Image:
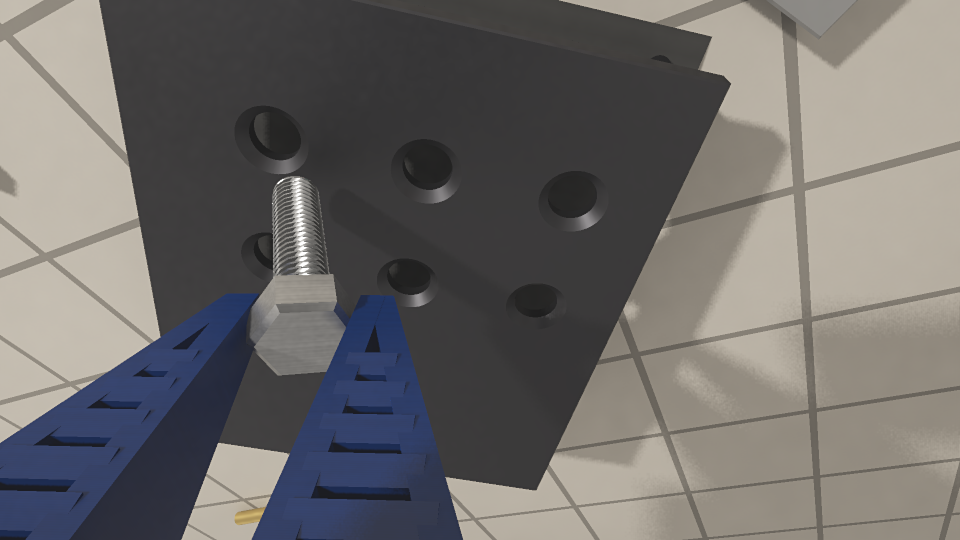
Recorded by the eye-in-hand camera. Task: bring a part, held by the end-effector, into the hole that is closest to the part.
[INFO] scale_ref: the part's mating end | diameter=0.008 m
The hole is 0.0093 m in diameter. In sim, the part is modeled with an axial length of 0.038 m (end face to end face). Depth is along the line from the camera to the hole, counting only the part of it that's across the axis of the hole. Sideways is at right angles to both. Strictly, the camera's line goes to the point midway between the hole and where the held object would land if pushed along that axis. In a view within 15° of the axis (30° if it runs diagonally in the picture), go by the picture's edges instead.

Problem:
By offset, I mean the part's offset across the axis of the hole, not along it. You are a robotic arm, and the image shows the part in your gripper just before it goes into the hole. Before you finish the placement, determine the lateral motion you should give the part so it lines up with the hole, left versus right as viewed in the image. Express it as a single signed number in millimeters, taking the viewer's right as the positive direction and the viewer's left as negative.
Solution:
-8.3 mm
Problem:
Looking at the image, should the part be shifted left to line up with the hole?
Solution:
Yes
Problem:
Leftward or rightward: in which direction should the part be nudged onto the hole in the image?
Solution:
Leftward
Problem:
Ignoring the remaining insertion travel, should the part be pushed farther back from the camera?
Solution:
No.
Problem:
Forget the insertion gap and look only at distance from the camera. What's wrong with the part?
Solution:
Too far from the camera.
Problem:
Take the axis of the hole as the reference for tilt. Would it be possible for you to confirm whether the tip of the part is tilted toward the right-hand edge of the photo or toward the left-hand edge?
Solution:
It is tilted toward the left-hand edge.
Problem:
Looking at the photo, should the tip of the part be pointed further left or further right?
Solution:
It should be pointed further right.
